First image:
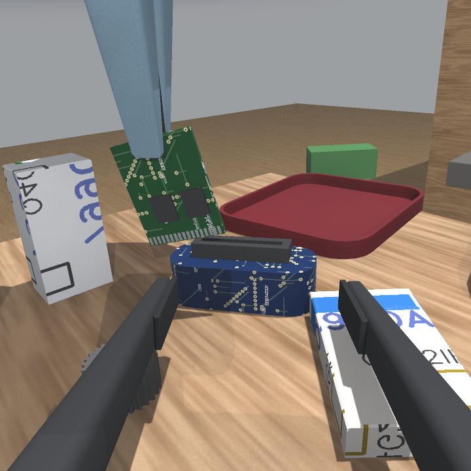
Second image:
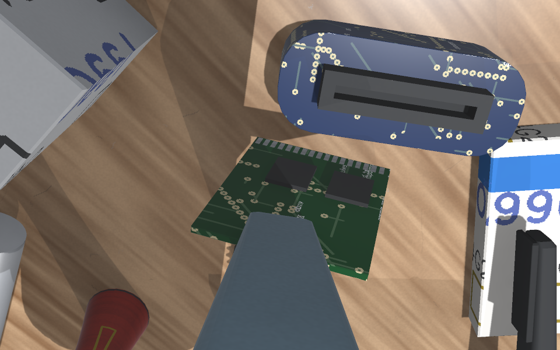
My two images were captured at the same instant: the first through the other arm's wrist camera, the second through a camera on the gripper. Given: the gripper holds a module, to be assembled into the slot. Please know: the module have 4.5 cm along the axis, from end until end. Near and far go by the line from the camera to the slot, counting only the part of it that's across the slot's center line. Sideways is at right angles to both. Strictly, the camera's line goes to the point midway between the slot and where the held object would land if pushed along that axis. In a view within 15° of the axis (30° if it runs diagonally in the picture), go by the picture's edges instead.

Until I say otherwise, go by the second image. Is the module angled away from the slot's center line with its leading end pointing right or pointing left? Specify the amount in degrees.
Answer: Right, 14°

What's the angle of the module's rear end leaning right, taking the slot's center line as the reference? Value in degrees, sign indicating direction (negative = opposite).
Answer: -14

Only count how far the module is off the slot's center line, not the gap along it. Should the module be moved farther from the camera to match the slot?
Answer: No

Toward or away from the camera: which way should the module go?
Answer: Toward the camera

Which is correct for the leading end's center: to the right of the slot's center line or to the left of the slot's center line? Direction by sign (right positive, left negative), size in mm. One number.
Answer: -24.1

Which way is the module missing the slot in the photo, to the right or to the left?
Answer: It's missing it to the left.
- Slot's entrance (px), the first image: [241, 241]
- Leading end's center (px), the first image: [187, 239]
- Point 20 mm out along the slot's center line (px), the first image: [238, 198]
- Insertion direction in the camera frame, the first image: [0.05, 0.92, 0.38]
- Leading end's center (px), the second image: [322, 155]
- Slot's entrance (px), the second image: [405, 102]
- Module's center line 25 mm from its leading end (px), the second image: [300, 202]
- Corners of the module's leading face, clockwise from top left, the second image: [257, 136], [390, 168], [389, 174], [257, 141]
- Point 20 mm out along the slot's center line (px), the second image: [421, 128]
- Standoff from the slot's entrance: 6.4 mm
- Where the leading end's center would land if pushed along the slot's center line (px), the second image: [321, 146]
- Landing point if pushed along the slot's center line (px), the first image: [189, 253]
